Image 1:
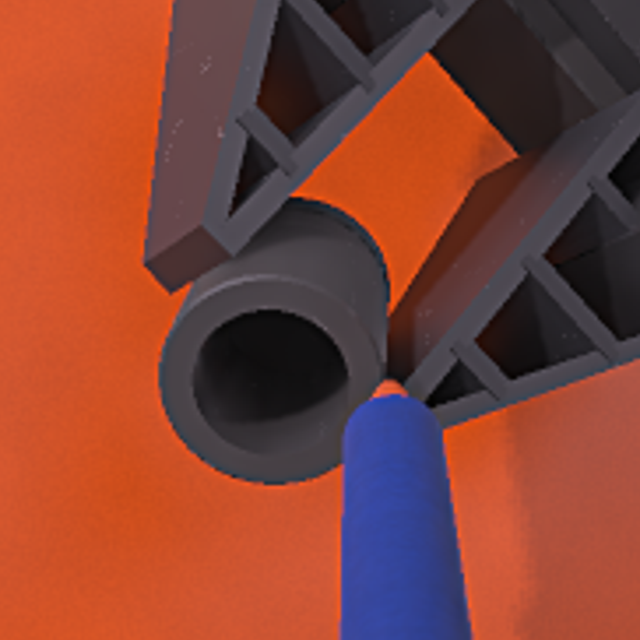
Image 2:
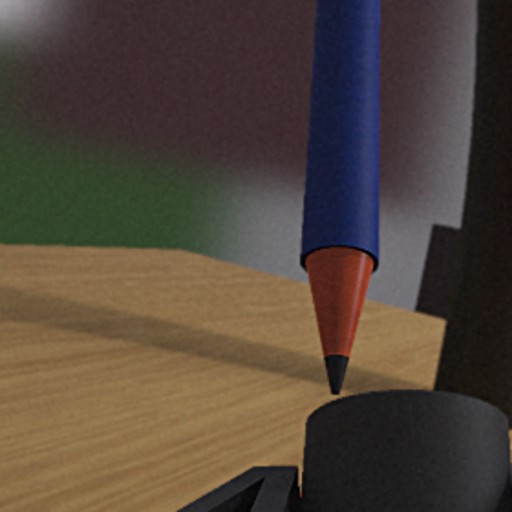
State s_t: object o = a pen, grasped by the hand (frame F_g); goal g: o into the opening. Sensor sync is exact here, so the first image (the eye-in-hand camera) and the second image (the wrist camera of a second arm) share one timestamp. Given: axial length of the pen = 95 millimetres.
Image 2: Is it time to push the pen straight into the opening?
No. Tilt the pen's tail end 2° farther from the camera, pivoting on its leading end. Shift the pen 7.9 mm right and 9.0 mm farther from the camera. Then guide it straight in.
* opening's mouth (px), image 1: (270, 383)
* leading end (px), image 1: (389, 379)
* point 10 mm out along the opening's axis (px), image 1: (260, 424)
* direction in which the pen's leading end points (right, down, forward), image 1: [-0.02, -0.29, 0.96]
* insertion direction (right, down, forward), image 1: [0.02, -0.31, 0.95]
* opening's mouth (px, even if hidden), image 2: (407, 423)
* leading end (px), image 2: (335, 393)
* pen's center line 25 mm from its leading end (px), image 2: (342, 191)
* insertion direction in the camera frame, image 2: [0.00, 0.84, -0.54]
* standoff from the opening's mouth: 0.2 mm
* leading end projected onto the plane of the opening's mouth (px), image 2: (335, 395)
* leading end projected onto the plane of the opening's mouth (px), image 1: (389, 379)
